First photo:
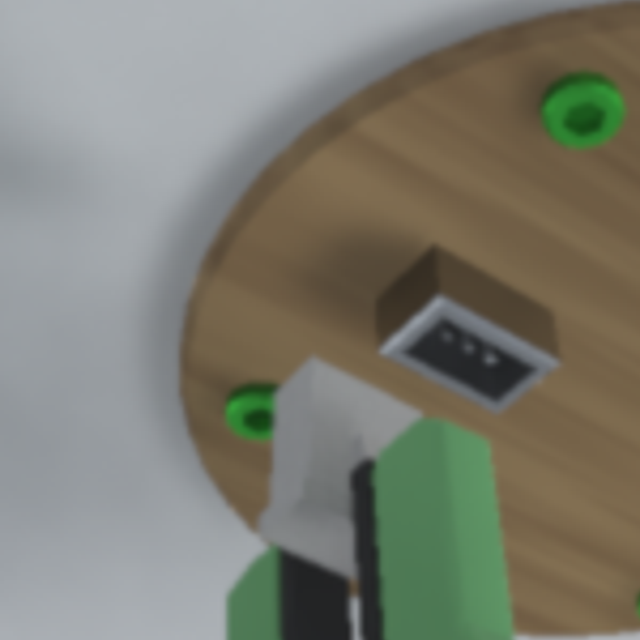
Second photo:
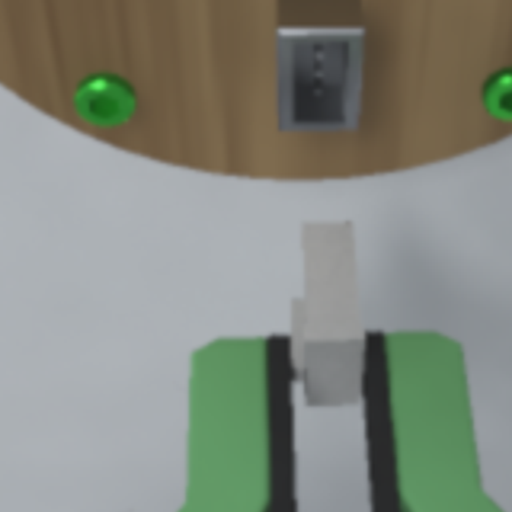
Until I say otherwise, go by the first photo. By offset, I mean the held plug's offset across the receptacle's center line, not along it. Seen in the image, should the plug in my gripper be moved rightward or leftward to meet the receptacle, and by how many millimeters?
Rightward, 10.2 mm

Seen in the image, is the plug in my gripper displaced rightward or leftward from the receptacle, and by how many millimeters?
Leftward, 10.2 mm

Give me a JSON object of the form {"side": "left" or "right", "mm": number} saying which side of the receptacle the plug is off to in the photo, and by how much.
{"side": "left", "mm": 10.2}

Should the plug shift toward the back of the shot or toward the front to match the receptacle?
Toward the back

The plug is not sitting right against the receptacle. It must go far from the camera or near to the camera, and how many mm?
Far from the camera, by 8.5 mm.

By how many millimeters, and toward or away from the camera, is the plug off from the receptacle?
8.5 mm toward the camera.
